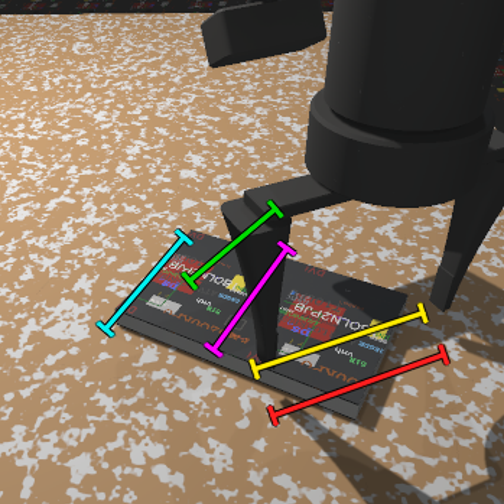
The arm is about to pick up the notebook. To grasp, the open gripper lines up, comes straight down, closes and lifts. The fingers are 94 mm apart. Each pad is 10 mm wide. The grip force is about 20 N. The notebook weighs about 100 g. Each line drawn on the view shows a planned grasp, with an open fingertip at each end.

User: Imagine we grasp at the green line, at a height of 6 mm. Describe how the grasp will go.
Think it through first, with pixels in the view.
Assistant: Open fingertips: [189, 280] and [275, 208]
Way in: a finger hits the notebook at [196, 277].
Answer: A finger hits the notebook on the way in.
